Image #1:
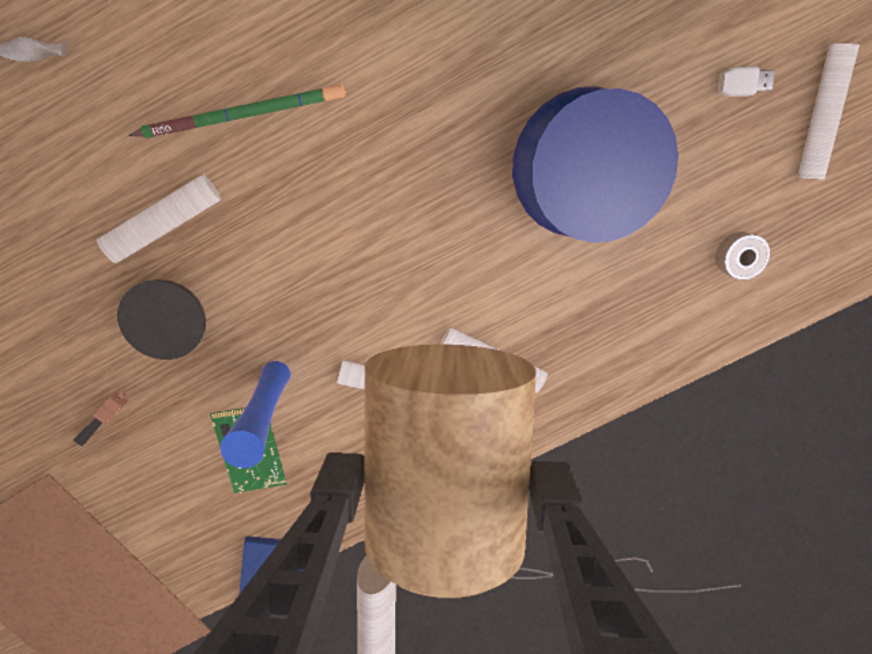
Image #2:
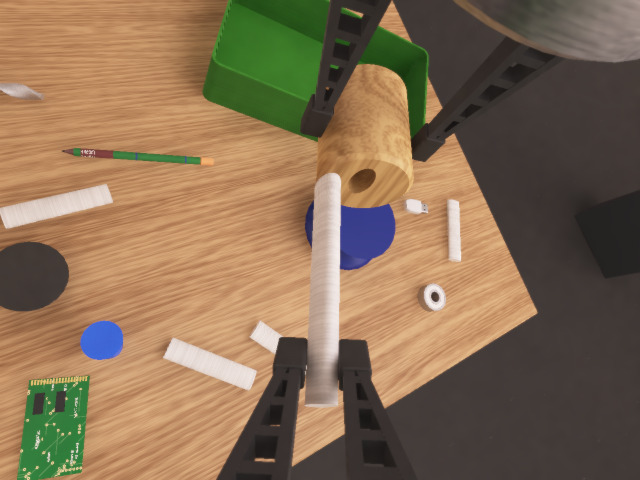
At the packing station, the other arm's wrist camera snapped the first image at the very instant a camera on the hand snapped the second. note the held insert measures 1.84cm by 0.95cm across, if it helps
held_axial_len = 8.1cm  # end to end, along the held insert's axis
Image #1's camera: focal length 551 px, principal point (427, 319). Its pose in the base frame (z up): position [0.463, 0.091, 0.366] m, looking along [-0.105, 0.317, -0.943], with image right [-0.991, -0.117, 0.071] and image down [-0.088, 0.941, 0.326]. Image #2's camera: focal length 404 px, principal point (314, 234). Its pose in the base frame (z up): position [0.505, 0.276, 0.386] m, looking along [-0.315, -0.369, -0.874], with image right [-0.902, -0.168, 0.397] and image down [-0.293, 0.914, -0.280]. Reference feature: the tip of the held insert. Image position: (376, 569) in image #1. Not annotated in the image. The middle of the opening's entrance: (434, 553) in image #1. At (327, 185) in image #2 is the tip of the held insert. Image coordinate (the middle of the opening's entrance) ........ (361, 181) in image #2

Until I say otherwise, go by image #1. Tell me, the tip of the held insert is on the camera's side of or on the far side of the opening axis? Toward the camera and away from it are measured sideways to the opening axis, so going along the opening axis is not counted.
far side

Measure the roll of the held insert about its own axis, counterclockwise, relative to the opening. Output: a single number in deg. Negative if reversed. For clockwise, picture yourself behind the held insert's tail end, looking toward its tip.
2.6

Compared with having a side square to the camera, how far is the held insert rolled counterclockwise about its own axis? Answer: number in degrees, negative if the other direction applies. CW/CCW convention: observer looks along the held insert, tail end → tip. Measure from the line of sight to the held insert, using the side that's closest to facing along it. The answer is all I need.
10.4

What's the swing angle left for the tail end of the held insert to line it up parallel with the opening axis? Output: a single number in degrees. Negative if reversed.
0.0

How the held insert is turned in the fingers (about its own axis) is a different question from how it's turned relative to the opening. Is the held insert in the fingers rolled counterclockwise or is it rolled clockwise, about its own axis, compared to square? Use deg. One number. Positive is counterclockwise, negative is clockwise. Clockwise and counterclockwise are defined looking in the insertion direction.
-15.0
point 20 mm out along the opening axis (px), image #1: (432, 621)
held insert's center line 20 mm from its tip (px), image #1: (376, 636)
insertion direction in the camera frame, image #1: [0.02, -0.98, -0.21]
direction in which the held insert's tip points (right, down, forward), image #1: [0.02, -0.98, -0.21]
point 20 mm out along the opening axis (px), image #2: (361, 224)
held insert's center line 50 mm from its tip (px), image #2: (323, 308)
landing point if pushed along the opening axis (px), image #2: (327, 174)
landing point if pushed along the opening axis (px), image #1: (376, 550)

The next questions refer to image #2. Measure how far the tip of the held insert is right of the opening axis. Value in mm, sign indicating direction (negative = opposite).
-13.6

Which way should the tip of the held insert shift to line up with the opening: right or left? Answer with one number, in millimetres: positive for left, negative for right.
-13.6
